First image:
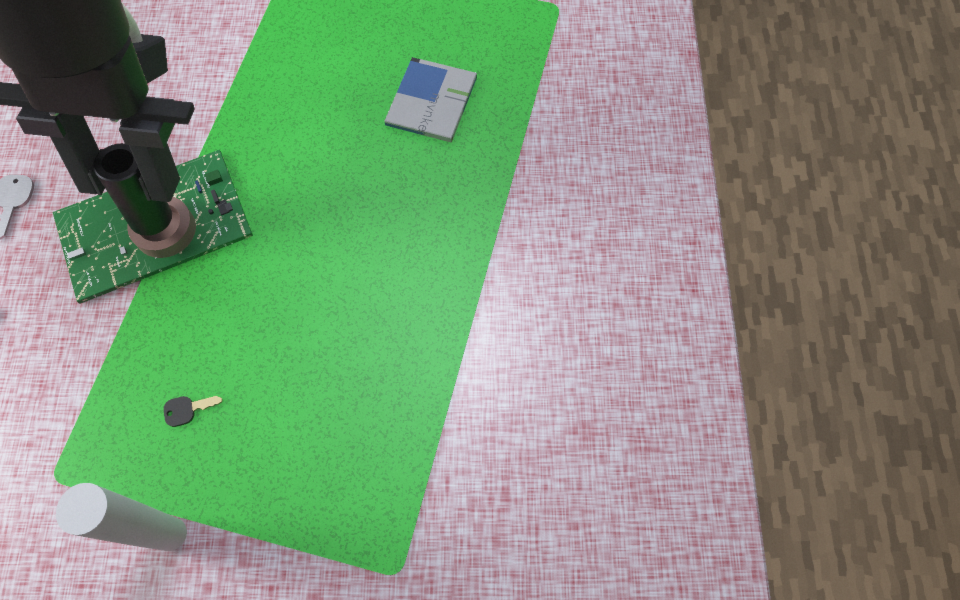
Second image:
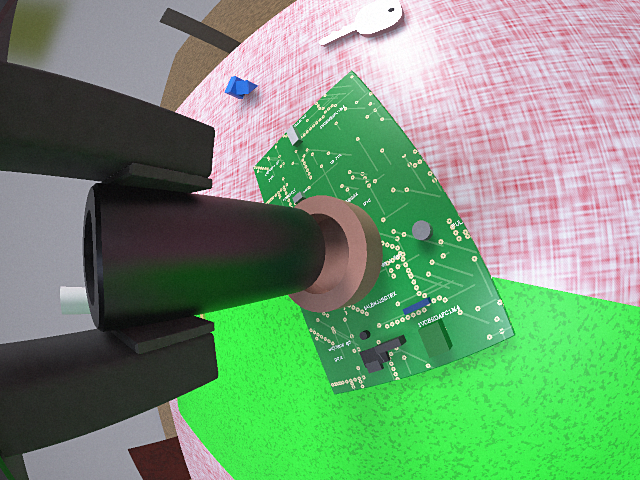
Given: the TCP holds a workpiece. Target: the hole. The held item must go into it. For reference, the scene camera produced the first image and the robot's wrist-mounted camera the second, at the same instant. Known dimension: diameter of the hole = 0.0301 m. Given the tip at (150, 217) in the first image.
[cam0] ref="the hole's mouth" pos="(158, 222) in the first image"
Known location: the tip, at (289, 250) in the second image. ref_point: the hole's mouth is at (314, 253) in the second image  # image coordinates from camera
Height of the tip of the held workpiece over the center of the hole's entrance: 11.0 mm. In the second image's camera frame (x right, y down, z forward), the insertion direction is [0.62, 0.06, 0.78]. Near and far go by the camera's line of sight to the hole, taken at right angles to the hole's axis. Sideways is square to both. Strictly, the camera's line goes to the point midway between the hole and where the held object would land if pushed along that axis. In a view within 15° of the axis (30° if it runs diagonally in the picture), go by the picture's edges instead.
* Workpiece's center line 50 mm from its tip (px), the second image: (144, 256)

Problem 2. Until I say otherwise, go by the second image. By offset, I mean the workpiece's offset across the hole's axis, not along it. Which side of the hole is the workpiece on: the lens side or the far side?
the far side

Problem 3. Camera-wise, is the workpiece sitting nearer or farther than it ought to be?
farther
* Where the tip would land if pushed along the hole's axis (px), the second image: (310, 251)

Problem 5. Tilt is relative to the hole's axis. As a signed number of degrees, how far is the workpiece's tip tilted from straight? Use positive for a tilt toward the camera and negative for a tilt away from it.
-5°

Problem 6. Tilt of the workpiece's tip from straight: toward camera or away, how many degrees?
Away, 5°

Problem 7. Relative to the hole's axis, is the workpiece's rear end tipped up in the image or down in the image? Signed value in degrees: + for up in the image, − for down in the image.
-3
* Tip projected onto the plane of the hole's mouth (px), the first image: (156, 224)

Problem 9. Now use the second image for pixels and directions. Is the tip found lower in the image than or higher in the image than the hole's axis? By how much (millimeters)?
Higher, 1 mm
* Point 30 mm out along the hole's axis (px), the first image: (141, 201)
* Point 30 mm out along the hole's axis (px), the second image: (248, 251)
